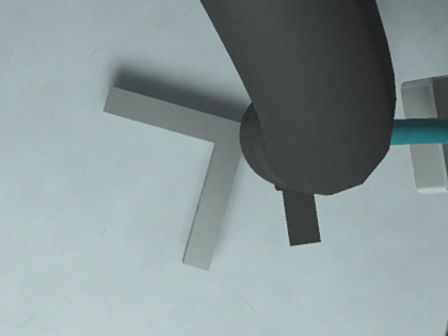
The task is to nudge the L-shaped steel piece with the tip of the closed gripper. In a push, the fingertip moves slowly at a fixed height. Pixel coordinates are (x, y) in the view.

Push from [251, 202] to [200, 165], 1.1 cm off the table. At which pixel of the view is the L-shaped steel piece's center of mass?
[192, 158]

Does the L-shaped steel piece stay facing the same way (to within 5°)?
Yes
